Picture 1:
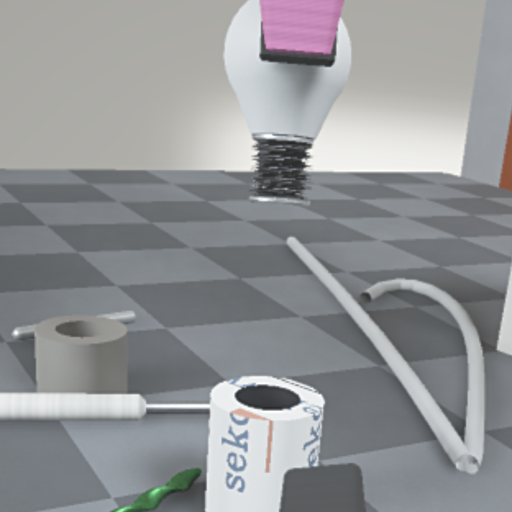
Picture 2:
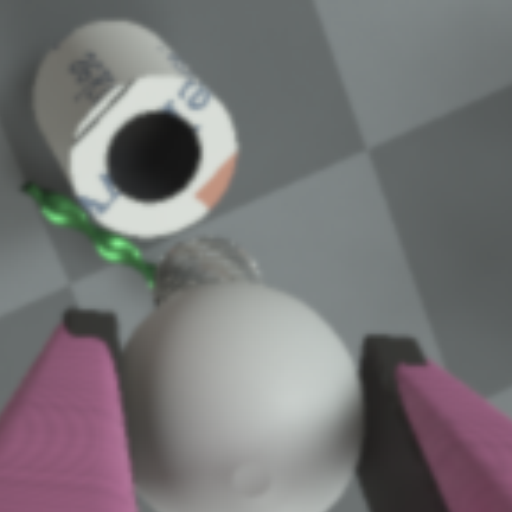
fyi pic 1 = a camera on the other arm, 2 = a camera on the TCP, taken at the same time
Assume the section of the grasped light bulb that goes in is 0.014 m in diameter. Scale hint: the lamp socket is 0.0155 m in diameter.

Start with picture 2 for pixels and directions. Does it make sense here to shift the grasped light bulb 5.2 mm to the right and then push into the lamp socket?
No. Tilt the grasped light bulb's back end 11° to the right, pivoting on its leading end. Then make that move, and push it straight in.
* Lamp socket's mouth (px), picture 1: [267, 397]
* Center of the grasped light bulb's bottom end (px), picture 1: [279, 203]
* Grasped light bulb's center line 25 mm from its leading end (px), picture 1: [286, 83]
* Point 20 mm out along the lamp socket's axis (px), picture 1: [273, 314]
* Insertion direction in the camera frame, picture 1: [-0.09, 0.92, 0.39]
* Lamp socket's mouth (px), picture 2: [154, 157]
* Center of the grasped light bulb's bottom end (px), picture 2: [205, 284]
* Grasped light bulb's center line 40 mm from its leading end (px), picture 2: [247, 460]
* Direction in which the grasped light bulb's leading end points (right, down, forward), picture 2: [0.03, -0.23, 0.97]
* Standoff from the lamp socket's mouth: 43.8 mm
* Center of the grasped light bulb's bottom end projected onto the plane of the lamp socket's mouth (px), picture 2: [121, 158]
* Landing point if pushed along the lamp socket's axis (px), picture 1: [266, 388]
